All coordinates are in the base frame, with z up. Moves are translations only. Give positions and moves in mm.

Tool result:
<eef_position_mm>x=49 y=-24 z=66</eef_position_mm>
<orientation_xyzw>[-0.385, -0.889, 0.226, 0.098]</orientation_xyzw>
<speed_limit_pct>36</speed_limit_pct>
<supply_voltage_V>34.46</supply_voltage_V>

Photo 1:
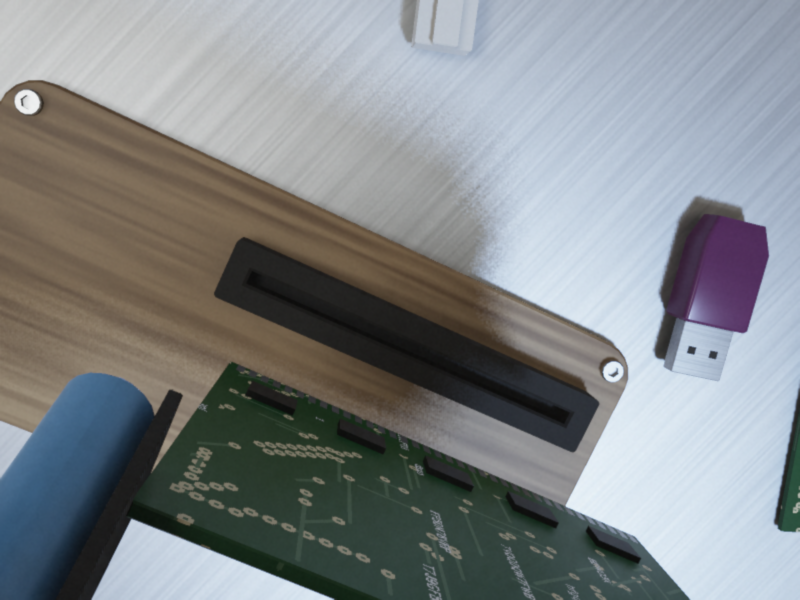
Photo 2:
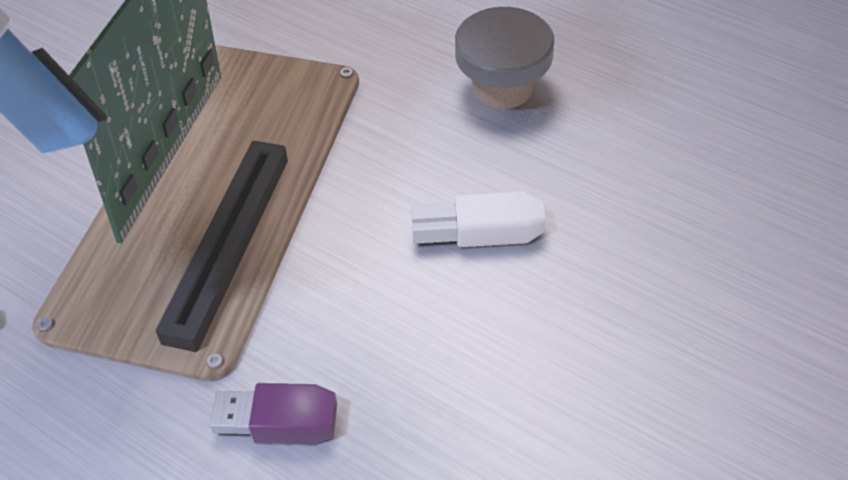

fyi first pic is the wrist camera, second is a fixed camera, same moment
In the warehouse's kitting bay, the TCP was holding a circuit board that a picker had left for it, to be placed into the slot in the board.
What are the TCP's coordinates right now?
x=49 y=-24 z=66
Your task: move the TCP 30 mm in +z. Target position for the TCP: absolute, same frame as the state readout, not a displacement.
x=49 y=-24 z=96
